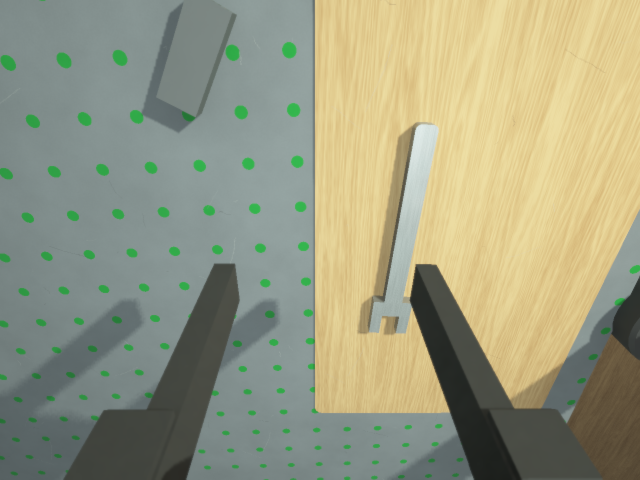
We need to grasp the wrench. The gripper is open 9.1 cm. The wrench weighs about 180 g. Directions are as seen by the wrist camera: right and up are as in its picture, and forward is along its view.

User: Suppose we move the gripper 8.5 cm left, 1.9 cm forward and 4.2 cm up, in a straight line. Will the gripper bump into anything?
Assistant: No.

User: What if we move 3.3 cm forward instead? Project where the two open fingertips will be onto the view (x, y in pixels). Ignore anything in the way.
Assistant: [250, 275] and [398, 275]

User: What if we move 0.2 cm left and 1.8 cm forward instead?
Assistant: [241, 277] and [400, 278]

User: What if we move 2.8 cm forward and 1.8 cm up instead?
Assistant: [248, 246] and [400, 246]
